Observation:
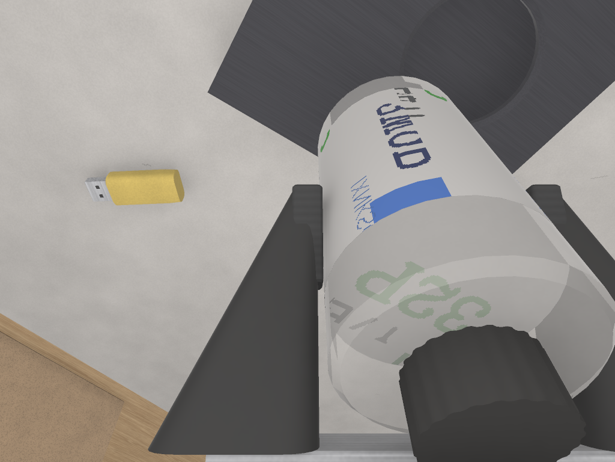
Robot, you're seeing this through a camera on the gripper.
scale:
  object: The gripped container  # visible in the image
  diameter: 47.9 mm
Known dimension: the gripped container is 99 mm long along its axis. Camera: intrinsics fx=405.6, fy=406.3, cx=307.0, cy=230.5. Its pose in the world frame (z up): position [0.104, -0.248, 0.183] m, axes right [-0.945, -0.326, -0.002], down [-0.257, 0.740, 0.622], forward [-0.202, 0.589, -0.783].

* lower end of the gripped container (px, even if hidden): (388, 146)
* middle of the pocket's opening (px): (471, 65)
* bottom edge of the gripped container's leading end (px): (381, 201)
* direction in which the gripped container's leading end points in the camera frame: [0.00, -0.60, 0.80]
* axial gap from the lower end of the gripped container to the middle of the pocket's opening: 30.4 mm
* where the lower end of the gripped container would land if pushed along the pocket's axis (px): (376, 111)
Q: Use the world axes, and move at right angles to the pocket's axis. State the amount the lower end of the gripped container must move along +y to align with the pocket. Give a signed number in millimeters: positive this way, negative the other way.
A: -27.6
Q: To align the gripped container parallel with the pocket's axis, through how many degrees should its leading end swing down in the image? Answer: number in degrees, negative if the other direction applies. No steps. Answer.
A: -2
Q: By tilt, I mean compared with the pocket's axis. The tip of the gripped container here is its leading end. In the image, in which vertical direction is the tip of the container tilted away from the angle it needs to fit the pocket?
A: Down
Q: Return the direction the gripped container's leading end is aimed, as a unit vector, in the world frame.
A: [-0.01, 0.03, -1.00]
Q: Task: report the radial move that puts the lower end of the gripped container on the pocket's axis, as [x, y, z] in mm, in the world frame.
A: [-25.8, -27.6, 0.0]
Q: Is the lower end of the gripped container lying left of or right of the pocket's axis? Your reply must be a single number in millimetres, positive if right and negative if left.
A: -33.3
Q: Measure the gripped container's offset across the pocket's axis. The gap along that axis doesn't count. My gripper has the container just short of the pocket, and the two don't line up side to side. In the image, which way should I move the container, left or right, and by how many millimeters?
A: Right, 33.3 mm
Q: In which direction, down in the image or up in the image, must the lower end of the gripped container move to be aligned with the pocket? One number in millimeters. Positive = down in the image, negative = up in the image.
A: -17.7
